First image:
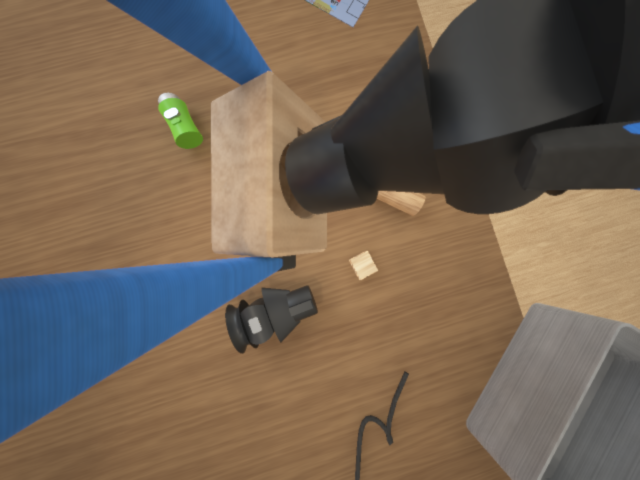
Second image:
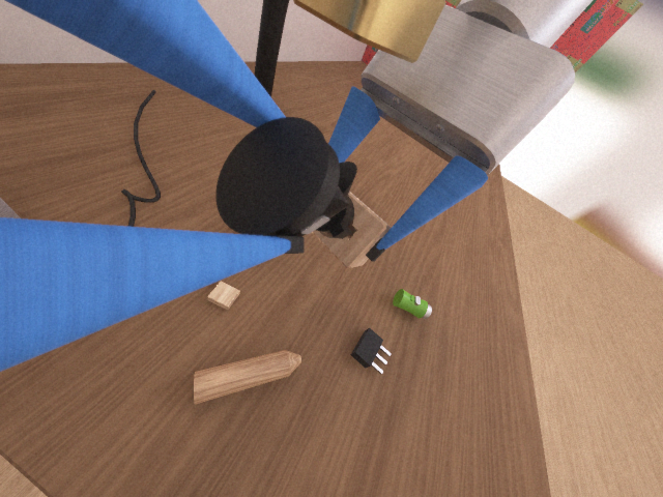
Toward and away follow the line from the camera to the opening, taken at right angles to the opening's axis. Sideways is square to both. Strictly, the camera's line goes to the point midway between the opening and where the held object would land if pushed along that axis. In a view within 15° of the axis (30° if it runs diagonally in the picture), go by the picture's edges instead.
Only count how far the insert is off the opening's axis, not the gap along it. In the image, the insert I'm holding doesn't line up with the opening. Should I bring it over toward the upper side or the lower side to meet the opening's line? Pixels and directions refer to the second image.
lower
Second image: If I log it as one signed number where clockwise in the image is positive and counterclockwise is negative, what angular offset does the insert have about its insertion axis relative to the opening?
17°
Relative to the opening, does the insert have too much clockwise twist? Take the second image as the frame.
Yes.
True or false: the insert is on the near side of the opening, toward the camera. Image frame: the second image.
True
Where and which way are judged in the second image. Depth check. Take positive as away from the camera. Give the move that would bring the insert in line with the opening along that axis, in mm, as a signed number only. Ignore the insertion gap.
+1
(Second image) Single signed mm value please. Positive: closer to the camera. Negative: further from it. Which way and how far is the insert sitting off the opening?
1
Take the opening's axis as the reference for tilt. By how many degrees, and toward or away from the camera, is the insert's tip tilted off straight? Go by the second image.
6 degrees, away from the camera.
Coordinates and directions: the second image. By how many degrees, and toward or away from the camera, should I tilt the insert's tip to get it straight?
6 degrees, toward the camera.
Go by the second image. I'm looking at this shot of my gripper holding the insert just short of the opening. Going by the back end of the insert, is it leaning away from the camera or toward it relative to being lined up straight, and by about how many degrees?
Toward the camera, 6°
